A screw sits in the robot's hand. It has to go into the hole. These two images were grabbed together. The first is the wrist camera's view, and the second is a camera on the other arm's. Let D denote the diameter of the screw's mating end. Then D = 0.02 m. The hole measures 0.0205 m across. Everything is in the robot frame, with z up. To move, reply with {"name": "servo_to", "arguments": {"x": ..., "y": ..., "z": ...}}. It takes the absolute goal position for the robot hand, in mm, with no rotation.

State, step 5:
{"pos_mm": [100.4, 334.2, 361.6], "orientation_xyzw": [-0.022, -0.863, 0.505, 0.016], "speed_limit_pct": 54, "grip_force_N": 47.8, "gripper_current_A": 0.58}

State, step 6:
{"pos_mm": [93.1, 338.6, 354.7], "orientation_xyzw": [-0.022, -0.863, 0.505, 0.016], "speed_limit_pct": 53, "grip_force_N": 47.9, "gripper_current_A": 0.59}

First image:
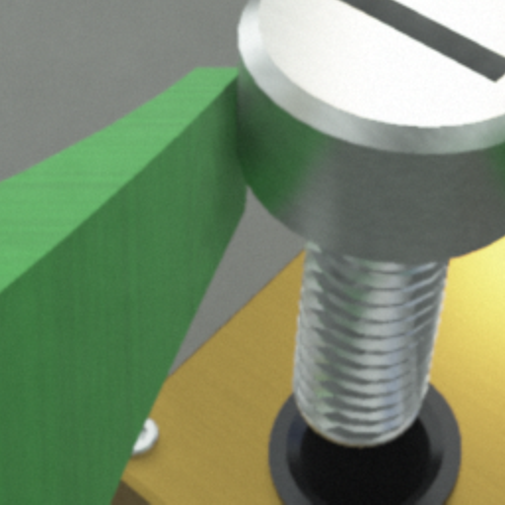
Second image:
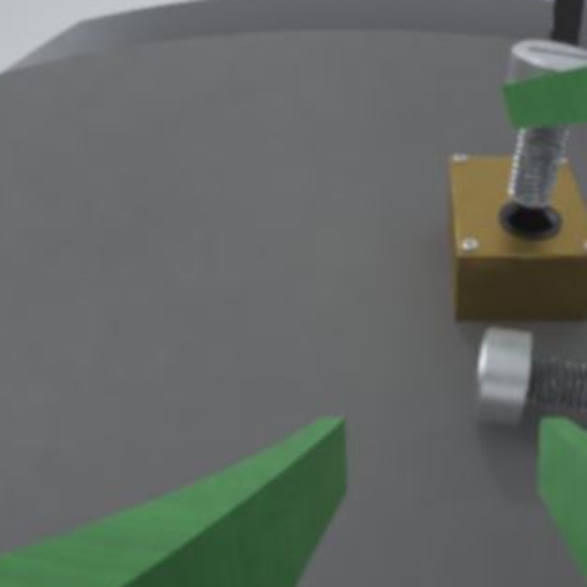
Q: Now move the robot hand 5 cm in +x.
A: {"name": "servo_to", "arguments": {"x": 143.1, "y": 338.6, "z": 354.7}}
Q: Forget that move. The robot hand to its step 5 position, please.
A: {"name": "servo_to", "arguments": {"x": 100.4, "y": 334.2, "z": 361.6}}
